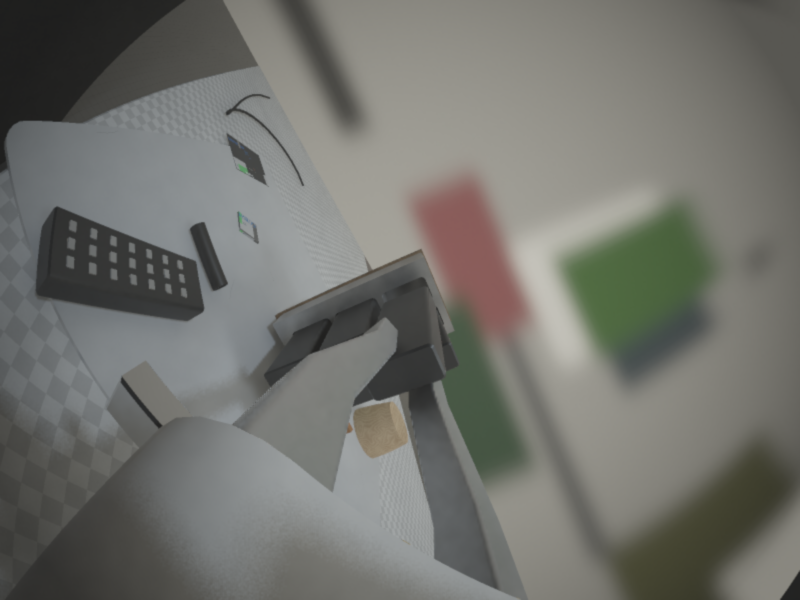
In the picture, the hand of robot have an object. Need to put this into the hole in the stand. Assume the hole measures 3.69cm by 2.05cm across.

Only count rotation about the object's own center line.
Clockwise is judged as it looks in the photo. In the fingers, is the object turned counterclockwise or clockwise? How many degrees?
16 degrees clockwise
